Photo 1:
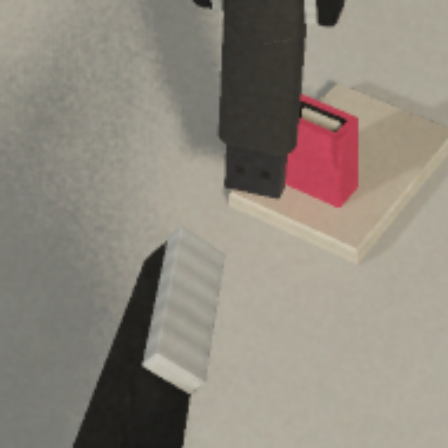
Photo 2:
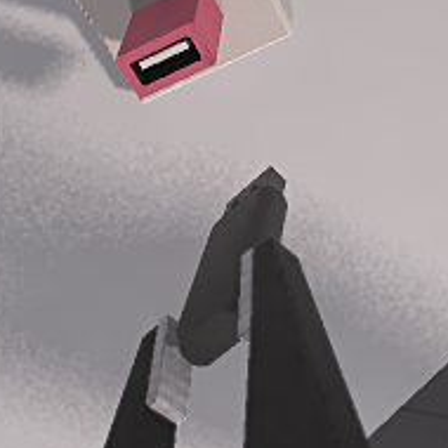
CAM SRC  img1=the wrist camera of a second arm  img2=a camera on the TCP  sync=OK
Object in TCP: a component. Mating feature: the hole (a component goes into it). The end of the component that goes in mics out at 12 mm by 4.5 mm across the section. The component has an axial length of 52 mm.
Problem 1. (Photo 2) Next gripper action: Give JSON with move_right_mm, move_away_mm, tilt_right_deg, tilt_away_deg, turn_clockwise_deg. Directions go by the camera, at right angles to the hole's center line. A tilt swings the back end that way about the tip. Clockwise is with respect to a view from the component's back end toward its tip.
{"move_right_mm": -20.2, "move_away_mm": -21.6, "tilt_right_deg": 6, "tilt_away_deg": 8, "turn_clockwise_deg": 18}
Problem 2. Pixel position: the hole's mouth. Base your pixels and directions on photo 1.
x=318, y=116
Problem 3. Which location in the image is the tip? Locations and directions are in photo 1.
x=254, y=188
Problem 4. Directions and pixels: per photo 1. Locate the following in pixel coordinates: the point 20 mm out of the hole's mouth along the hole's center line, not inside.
x=317, y=48
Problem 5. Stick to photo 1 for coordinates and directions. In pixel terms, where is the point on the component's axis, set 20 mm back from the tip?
x=259, y=109
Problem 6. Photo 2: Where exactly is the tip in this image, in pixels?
x=256, y=192
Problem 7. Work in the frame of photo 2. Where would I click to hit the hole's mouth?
x=165, y=61
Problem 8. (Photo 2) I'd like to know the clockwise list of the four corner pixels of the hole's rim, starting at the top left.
x=128, y=63, x=189, y=34, x=203, y=59, x=143, y=87
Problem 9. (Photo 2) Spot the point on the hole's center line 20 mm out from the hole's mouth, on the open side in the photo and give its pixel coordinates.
x=151, y=113
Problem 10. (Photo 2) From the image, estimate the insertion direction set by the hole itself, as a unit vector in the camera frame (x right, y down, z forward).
[-0.01, -0.61, 0.79]
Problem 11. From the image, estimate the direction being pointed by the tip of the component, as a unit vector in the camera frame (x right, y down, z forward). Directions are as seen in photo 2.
[0.06, -0.48, 0.87]
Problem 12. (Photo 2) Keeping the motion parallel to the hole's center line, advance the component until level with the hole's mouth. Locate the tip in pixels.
x=257, y=181
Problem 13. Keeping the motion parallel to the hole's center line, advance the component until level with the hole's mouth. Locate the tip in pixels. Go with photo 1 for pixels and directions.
x=255, y=201
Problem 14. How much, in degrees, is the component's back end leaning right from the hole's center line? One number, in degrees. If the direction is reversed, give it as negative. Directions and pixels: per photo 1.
6
